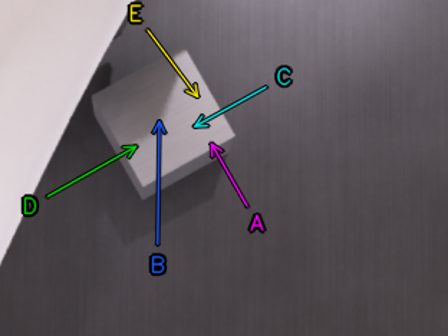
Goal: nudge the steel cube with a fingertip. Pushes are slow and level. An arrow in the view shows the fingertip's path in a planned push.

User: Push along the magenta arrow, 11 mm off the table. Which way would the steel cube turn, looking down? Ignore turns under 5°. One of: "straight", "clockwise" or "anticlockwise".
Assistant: anticlockwise
